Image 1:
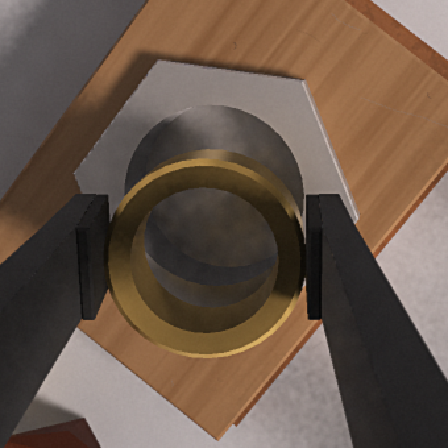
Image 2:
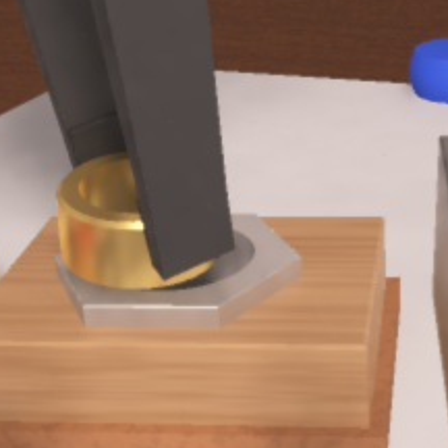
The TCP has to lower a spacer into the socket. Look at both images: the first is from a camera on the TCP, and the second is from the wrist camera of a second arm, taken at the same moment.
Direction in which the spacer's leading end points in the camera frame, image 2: [-0.03, 0.89, 0.46]
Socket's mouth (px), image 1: (213,196)
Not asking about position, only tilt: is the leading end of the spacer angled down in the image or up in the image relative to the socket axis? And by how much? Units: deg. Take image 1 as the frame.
0°
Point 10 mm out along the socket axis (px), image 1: (203,204)
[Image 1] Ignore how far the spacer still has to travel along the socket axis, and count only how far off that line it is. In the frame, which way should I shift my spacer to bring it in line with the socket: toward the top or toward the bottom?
top
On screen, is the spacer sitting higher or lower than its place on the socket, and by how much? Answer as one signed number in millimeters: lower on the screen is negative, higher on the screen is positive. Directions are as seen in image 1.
-9 mm
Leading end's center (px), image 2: (143,245)
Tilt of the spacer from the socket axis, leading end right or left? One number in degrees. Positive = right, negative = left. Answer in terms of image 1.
-7
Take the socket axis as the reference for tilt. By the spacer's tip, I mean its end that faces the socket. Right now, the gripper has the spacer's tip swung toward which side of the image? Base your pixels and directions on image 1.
Left
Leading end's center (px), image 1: (211,241)
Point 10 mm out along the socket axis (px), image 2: (172,218)
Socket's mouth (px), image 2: (176,255)
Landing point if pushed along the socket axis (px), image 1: (216,236)
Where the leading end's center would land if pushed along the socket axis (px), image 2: (145,265)
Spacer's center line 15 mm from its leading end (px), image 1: (205,259)
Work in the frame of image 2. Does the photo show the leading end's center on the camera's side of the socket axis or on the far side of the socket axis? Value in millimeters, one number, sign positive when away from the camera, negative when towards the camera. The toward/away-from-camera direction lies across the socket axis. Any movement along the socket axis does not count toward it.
-4
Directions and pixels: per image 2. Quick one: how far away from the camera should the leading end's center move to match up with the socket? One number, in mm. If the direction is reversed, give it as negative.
4
